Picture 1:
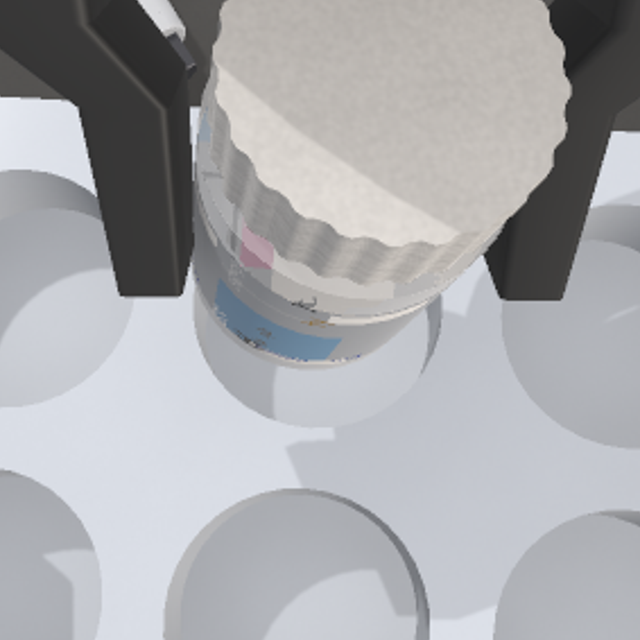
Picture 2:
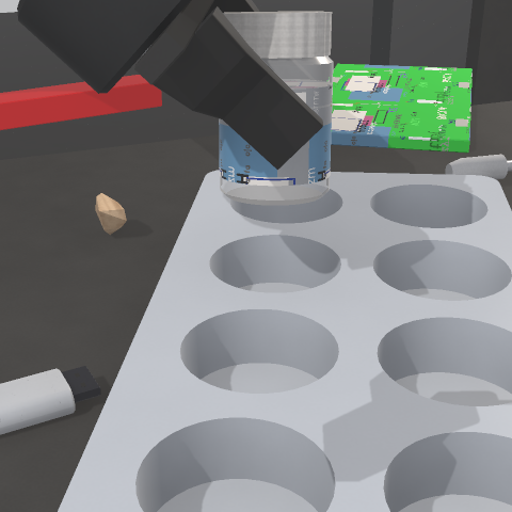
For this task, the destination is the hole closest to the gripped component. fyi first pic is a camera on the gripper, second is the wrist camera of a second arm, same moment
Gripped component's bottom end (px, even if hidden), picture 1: (306, 258)
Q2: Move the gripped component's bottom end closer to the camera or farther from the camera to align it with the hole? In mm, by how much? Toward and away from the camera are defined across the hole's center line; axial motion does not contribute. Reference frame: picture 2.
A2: Farther, 1.6 mm
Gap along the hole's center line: 24.4 mm
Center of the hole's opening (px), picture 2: (275, 261)
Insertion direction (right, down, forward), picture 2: [0.02, 0.88, 0.47]
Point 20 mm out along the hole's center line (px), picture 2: (275, 205)
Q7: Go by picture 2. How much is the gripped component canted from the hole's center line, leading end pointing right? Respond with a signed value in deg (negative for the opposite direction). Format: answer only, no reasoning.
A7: 0
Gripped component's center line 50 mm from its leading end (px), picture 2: (276, 27)
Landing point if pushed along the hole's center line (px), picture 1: (308, 302)
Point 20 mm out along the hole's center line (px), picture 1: (317, 269)
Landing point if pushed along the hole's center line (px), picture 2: (274, 264)
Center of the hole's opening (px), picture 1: (317, 304)
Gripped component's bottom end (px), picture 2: (274, 194)
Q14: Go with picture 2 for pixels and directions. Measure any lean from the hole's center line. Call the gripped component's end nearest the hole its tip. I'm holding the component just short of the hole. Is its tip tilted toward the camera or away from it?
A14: Toward the camera.
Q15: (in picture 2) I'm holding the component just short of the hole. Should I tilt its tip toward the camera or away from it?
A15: Away from the camera.
